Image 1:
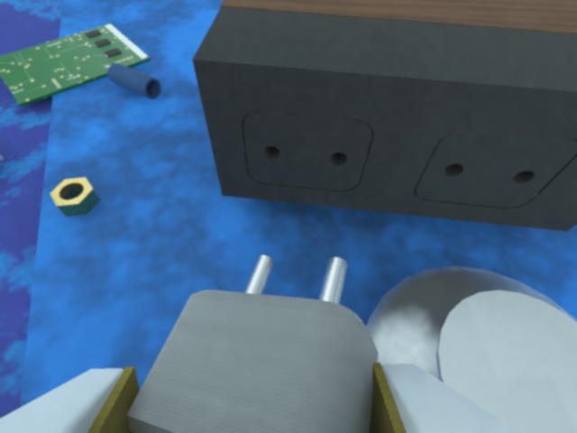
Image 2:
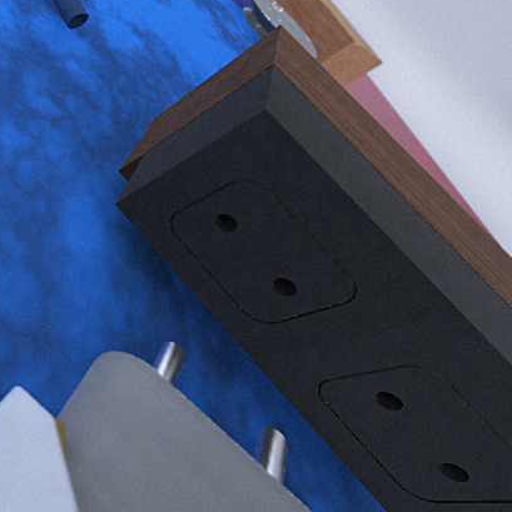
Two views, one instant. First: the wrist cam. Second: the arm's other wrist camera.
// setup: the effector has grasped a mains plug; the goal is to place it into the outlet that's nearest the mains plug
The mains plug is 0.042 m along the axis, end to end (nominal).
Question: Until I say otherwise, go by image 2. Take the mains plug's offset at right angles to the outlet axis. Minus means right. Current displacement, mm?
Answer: 2.3 mm
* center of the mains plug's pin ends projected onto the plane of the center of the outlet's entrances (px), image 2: (241, 269)
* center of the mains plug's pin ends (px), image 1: (300, 260)
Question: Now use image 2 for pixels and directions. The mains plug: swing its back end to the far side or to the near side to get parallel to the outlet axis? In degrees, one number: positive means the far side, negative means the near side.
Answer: 10
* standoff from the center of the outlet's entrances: 30.3 mm
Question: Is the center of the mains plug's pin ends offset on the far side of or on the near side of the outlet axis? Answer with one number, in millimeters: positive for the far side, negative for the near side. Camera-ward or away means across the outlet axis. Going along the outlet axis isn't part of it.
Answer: 5.4
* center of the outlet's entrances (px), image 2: (255, 254)
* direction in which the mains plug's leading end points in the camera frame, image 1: [0.29, -0.73, 0.61]
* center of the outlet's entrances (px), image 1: (304, 155)
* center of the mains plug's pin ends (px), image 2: (221, 391)
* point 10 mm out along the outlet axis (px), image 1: (301, 181)
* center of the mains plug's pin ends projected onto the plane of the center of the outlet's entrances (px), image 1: (310, 170)
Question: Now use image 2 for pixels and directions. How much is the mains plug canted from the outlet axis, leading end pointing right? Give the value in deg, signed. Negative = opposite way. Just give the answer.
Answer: 5
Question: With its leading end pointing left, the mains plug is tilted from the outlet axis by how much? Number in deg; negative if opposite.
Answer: -5
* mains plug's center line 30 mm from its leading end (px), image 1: (258, 391)
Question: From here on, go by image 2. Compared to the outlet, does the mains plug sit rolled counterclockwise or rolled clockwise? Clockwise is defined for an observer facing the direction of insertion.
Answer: counterclockwise
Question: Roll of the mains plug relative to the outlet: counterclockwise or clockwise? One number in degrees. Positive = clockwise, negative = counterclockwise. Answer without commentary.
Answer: -24
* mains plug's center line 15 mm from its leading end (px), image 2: (197, 470)
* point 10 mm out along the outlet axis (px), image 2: (250, 287)
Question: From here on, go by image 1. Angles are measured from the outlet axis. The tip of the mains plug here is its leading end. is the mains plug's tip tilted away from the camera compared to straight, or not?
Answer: yes
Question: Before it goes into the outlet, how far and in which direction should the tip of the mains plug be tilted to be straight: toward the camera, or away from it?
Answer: 3° toward the camera
